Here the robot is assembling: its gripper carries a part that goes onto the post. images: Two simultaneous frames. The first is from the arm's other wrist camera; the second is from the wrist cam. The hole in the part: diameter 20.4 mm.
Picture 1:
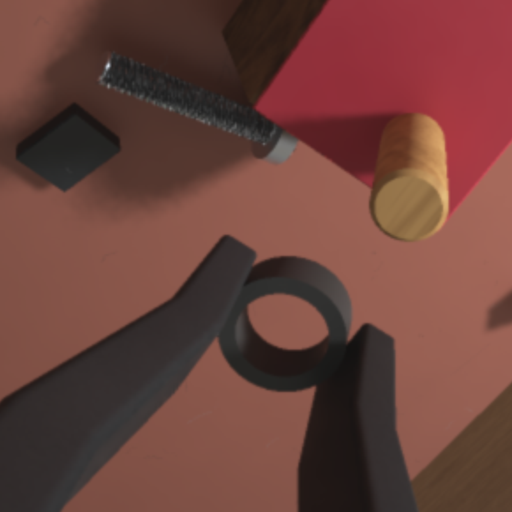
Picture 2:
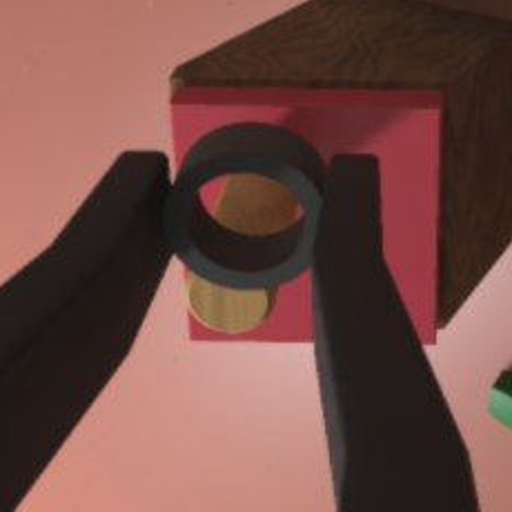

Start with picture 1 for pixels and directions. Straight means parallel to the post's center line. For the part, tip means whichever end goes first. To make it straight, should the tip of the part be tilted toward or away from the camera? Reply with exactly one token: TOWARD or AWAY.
TOWARD
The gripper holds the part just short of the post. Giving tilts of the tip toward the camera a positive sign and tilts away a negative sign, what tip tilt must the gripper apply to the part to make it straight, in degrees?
+2°
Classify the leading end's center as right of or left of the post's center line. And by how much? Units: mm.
left, 21.7 mm
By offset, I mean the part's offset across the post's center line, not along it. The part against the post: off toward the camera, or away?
away
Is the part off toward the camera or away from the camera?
away from the camera
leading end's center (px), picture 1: [291, 311]
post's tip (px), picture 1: [408, 208]
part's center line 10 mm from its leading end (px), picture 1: [282, 334]
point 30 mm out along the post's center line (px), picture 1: [405, 270]
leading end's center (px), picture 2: [255, 188]
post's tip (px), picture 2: [228, 299]
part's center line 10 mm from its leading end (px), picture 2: [246, 221]
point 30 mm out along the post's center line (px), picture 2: [192, 413]
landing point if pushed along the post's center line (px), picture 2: [264, 158]
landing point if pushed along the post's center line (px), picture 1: [299, 287]
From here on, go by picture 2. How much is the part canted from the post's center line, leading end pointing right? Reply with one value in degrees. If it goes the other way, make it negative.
-2
